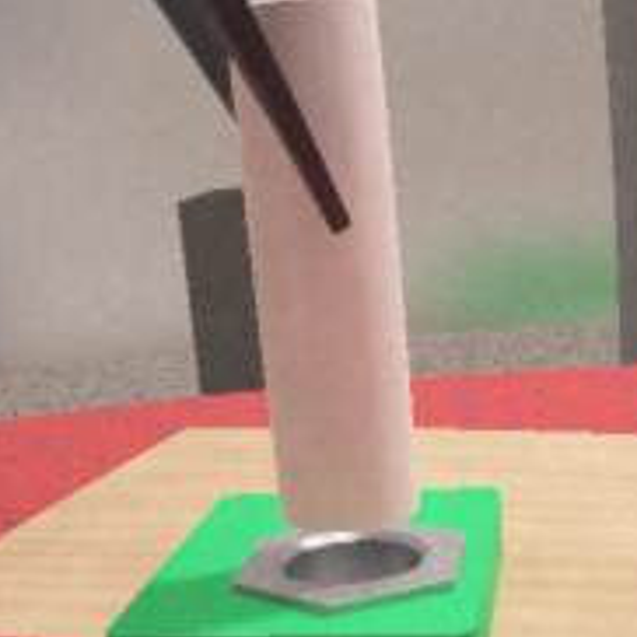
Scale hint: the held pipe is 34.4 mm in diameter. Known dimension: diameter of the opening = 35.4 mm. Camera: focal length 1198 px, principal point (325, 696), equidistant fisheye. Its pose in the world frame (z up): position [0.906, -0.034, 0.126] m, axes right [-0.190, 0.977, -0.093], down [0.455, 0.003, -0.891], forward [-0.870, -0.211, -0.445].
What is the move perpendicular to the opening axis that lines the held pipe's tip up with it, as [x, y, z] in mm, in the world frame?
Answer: [0.2, -0.4, 0.0]
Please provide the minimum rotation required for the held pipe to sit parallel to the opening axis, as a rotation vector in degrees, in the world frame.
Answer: [0, 0, 0]
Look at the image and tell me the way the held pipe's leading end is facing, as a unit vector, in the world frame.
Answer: [0.00, 0.00, -1.00]
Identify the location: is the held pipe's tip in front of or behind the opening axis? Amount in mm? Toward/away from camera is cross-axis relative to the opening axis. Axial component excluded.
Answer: Can't tell exactly from this view: somewhere between 8.0 mm in front and 4.0 mm behind. A closer look or another angle would help.
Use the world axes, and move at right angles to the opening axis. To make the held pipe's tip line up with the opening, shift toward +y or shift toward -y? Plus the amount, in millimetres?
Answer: -y, 0.4 mm
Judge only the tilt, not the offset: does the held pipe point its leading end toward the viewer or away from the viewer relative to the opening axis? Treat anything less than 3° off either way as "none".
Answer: none
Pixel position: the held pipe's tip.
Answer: (349, 509)
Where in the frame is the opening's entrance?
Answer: (351, 555)
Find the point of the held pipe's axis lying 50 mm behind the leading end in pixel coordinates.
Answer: (330, 310)
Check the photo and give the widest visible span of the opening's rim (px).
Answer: 140 px
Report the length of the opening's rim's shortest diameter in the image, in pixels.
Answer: 48 px
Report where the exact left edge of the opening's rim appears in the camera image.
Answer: (282, 562)
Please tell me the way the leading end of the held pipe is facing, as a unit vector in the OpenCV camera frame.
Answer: [0.10, 0.89, 0.44]
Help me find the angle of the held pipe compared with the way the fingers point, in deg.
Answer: 22°
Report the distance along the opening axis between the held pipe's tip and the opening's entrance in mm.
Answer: 12.1 mm
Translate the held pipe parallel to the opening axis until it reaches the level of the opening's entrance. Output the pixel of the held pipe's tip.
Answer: (353, 555)
